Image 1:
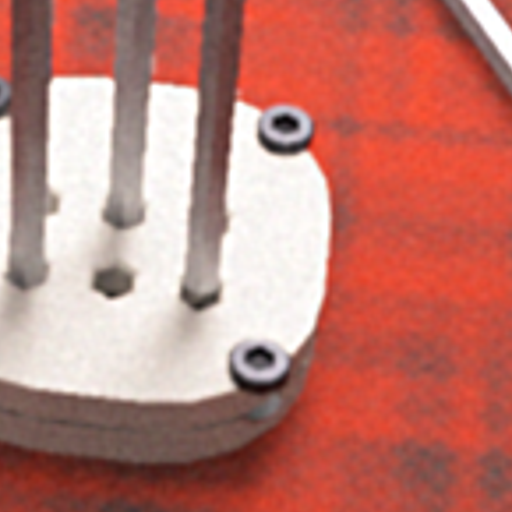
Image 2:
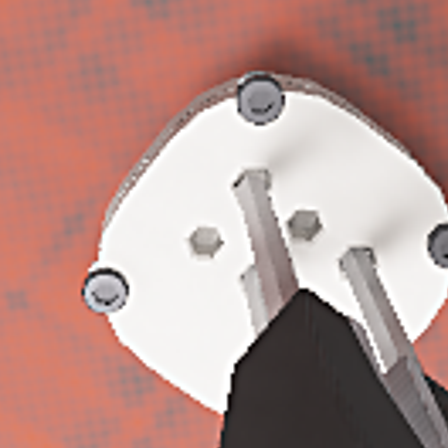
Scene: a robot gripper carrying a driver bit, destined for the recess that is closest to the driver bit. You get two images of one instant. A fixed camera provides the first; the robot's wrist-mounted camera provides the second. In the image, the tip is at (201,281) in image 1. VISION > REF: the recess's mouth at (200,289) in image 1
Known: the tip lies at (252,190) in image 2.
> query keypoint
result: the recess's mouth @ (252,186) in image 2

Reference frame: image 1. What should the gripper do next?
It's lined up and straight, so slide it straight in.
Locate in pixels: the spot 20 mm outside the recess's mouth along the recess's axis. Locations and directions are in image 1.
(213,151)
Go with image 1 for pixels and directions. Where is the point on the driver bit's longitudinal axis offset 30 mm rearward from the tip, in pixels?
(219,66)
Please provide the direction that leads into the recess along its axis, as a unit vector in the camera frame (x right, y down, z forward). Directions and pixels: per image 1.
[0.00, 0.68, 0.74]
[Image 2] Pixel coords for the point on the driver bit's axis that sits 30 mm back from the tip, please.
(277,276)
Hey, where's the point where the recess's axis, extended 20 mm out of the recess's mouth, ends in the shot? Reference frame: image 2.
(266,239)
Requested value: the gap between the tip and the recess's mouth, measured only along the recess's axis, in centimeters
0.11 cm
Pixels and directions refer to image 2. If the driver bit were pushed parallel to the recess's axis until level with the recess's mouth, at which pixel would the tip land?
(251,187)
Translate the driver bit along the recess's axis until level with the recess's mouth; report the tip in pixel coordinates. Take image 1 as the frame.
(200,288)
